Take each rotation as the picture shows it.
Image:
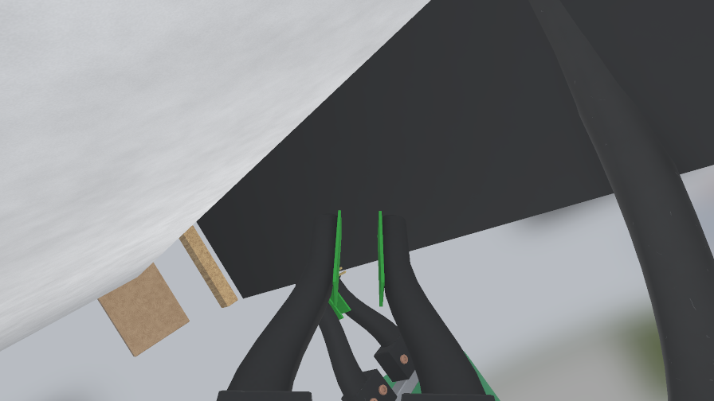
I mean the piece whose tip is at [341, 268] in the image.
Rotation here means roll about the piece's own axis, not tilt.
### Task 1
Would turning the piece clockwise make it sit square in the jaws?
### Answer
yes
